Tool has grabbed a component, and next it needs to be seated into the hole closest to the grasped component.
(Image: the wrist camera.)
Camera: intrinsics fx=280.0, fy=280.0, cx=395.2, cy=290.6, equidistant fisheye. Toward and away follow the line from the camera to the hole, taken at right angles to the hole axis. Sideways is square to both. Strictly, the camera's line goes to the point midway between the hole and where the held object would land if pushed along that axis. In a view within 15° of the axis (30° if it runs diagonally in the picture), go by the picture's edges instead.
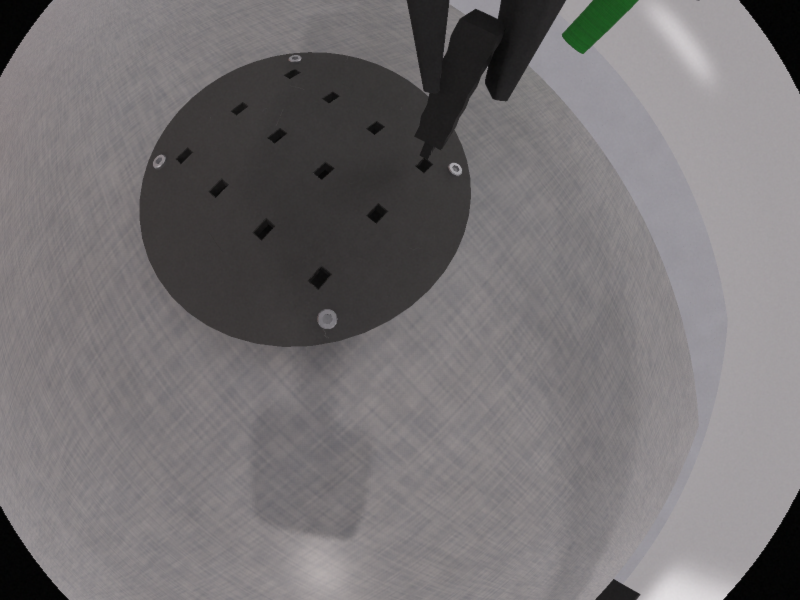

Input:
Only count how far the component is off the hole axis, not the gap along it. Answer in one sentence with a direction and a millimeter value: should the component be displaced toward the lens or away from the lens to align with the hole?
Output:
It should be displaced 3 mm away from the lens.

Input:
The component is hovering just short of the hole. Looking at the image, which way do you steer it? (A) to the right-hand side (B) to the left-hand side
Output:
A

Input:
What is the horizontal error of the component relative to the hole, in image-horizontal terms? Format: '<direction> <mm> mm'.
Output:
left 2 mm

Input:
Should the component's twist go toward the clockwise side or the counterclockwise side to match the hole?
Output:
clockwise

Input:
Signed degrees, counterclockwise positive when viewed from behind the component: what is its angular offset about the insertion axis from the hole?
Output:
+10

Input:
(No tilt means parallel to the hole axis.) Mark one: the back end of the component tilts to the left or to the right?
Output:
left

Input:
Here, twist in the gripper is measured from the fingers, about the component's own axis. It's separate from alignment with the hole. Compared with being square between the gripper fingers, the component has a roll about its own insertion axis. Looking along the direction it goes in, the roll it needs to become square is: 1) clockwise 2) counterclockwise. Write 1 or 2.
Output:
2

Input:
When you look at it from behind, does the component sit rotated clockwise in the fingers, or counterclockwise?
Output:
clockwise

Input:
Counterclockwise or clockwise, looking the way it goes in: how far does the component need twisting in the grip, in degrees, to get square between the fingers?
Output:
counterclockwise, 27 degrees
